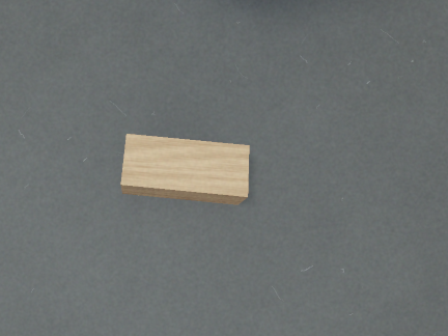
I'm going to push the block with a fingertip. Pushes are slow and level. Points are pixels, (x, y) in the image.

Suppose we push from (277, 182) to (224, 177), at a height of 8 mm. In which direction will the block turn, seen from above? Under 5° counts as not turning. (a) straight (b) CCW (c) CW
a
